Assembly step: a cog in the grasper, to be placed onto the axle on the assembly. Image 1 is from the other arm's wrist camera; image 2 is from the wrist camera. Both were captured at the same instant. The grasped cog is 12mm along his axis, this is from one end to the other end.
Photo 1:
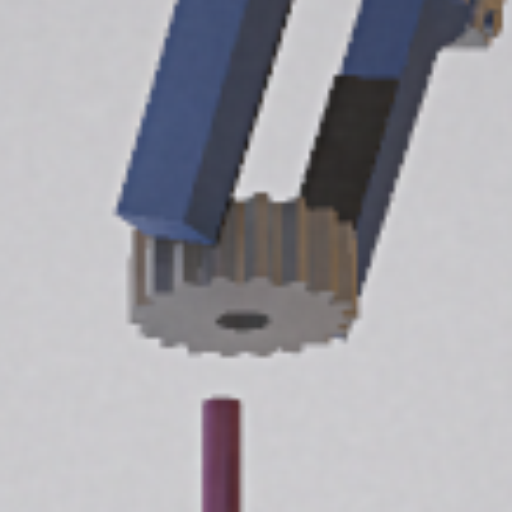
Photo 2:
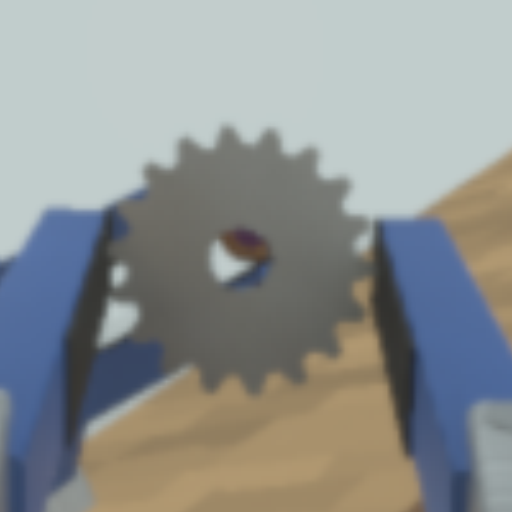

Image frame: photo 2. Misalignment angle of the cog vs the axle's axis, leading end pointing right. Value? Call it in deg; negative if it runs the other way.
-0.1
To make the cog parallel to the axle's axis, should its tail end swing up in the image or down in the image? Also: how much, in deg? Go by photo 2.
0.0 deg
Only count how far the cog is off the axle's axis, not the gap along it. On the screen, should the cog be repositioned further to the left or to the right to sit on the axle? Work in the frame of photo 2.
It should be repositioned further to the right.
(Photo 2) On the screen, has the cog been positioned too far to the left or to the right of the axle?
It has been positioned too far to the left.
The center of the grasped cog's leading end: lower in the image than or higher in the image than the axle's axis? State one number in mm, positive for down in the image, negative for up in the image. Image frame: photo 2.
4
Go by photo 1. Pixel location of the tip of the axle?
[222, 403]
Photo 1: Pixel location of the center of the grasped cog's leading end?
[243, 321]
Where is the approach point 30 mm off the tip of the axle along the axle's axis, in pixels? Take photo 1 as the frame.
[223, 210]
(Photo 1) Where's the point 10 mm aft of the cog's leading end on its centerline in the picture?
[243, 256]
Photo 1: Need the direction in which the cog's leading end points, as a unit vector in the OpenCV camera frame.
[-0.01, 0.97, -0.25]
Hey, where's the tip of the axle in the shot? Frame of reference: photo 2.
[251, 227]
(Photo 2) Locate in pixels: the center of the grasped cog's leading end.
[240, 258]
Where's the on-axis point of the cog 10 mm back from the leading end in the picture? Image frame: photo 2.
[241, 259]
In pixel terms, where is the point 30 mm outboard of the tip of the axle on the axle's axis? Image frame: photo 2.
[252, 224]
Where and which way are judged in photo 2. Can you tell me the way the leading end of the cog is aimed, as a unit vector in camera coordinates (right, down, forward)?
[0.03, 0.14, 0.99]
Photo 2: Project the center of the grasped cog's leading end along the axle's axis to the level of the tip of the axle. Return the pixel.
[241, 257]
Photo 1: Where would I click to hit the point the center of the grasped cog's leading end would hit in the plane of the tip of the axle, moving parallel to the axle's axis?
[243, 396]
